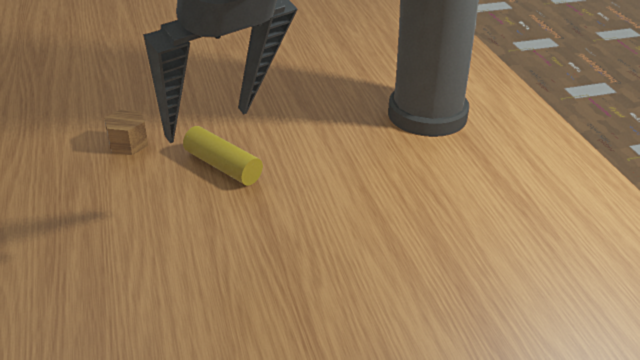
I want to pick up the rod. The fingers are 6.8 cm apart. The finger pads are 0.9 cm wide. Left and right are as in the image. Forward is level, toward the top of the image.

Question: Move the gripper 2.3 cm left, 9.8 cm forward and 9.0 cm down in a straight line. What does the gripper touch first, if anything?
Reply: Nothing
